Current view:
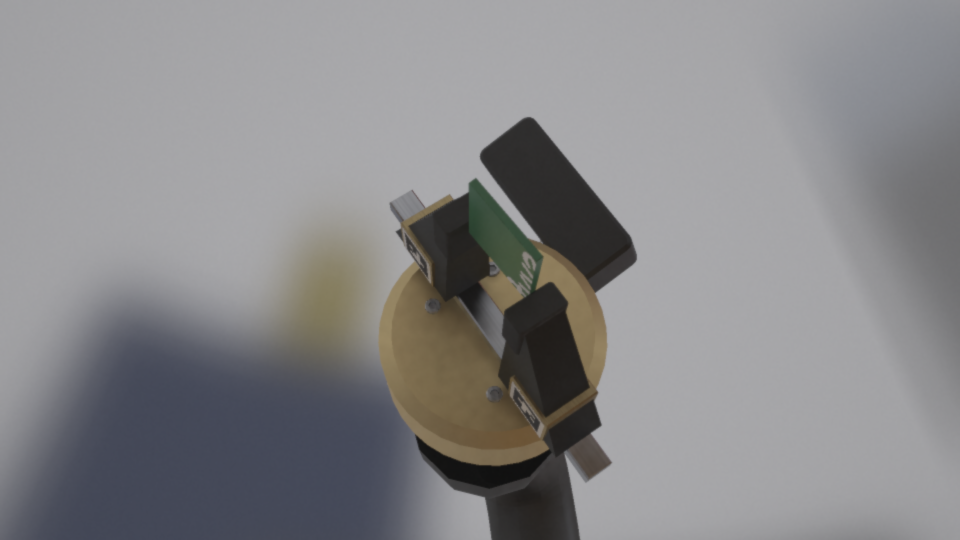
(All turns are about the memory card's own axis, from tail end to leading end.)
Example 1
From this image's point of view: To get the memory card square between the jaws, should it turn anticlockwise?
no
